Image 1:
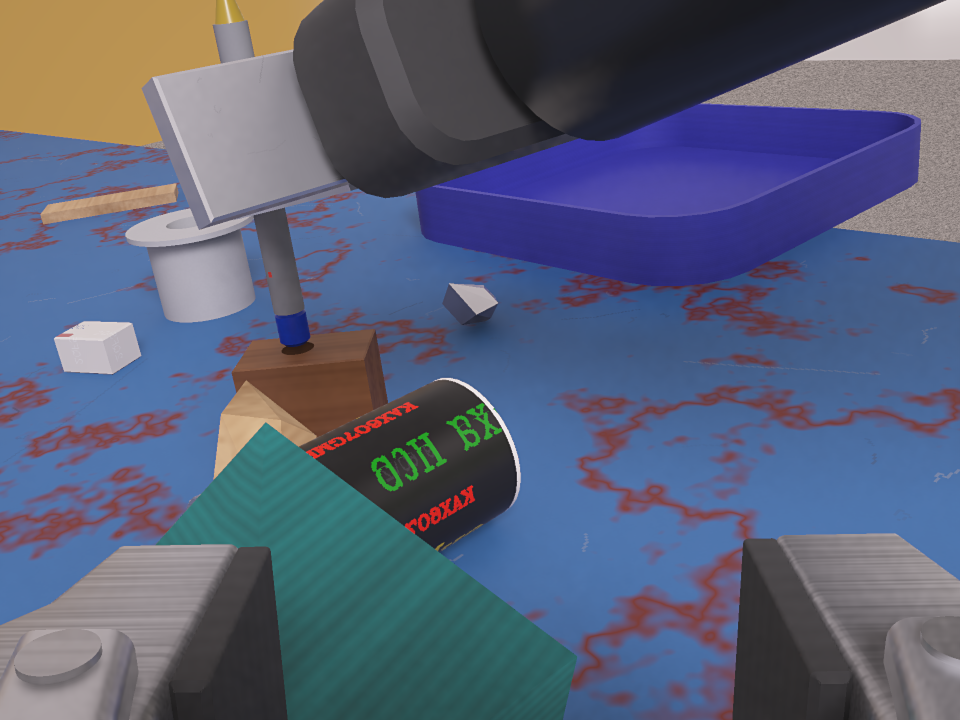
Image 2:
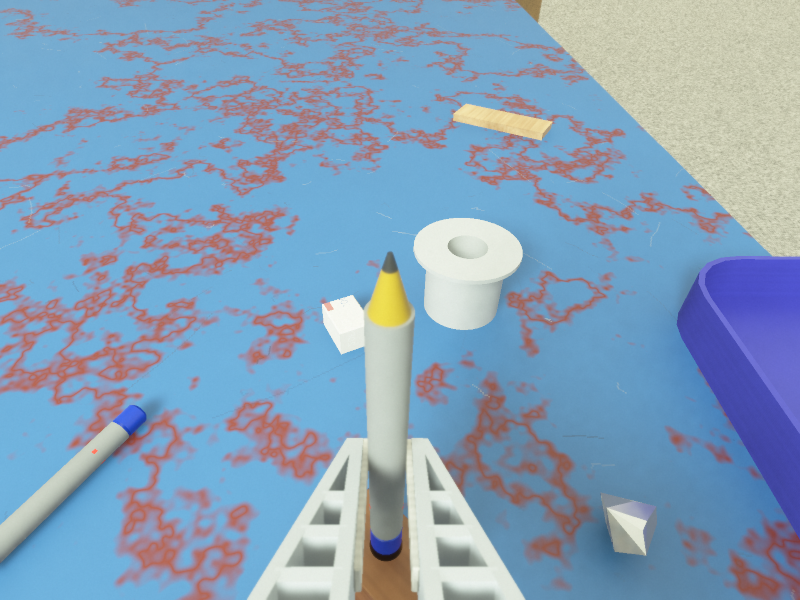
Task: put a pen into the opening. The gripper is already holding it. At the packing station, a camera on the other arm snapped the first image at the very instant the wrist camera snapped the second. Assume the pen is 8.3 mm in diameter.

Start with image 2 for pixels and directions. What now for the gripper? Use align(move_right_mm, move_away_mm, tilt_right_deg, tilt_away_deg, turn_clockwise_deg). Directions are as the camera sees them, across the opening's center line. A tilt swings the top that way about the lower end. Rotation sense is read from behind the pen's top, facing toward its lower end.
align(0.0, -0.3, 0, 0, 0)
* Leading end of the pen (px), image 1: [296, 342]
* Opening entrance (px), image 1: [297, 348]
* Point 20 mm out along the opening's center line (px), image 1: [283, 279]
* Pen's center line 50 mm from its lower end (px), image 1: [258, 160]
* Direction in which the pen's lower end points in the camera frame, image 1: [0.12, 0.91, 0.39]
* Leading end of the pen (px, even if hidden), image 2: [386, 540]
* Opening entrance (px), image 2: [386, 544]
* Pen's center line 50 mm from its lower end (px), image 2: [387, 432]
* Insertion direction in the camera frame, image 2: [-0.02, 0.74, 0.67]
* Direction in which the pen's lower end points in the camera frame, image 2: [-0.02, 0.74, 0.67]
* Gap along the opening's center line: 1.7 mm
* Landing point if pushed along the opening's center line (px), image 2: [386, 543]
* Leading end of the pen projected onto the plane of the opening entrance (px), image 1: [297, 348]
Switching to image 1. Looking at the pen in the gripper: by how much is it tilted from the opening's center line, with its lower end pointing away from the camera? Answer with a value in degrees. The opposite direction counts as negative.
-0.1
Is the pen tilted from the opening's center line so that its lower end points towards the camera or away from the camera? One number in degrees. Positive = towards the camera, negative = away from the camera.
0.1
